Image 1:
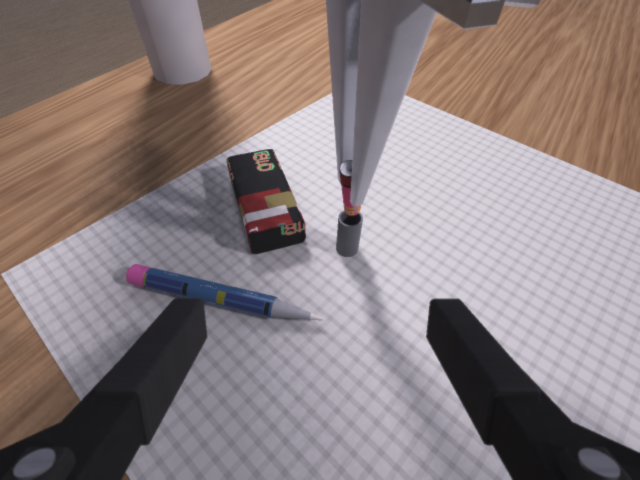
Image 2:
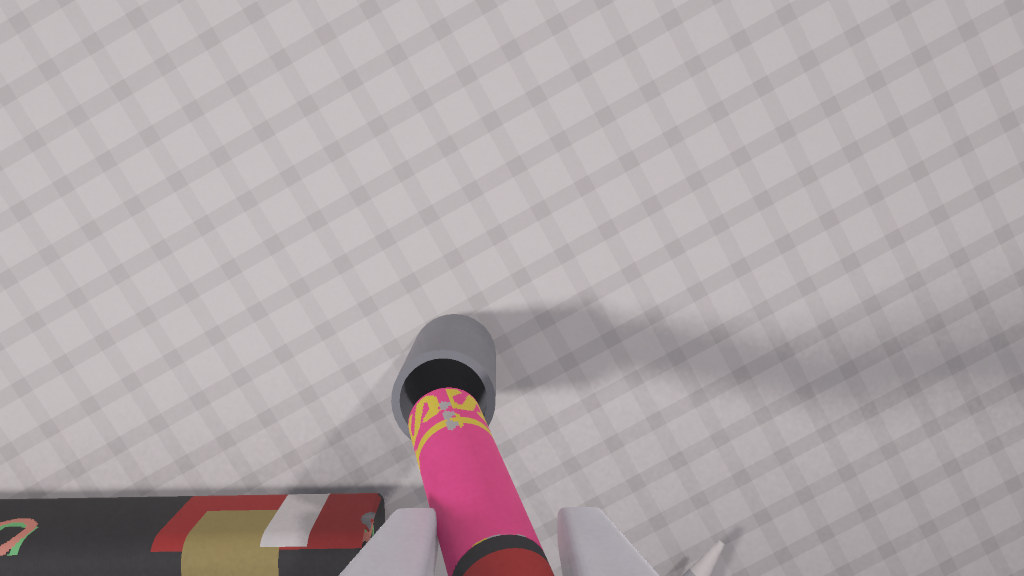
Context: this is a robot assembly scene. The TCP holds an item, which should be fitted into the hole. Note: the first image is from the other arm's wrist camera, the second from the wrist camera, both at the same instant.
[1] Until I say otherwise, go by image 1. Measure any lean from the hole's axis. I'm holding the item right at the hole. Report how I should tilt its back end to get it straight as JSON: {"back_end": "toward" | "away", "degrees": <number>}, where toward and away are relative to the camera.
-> {"back_end": "away", "degrees": 18}
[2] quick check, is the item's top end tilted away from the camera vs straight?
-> no
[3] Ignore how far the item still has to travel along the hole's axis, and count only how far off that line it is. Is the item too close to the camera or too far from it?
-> Too close
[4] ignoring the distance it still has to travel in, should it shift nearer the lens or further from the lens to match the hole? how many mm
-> further from the lens, 1 mm
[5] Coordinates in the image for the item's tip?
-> (352, 208)
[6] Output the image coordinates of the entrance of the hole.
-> (350, 217)
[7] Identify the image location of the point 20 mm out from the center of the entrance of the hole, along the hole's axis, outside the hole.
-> (353, 194)
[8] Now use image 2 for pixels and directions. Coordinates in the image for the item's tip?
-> (444, 419)
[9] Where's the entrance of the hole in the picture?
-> (443, 401)
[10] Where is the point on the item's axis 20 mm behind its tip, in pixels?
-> (473, 502)
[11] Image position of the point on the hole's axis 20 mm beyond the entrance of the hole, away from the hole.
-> (433, 444)
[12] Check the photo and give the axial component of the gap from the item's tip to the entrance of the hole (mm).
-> 9
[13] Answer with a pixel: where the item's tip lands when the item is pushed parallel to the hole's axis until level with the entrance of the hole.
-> (448, 401)
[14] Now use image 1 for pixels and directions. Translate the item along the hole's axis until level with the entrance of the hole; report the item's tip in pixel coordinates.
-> (351, 218)
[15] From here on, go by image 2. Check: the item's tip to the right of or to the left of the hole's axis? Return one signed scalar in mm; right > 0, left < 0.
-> 1
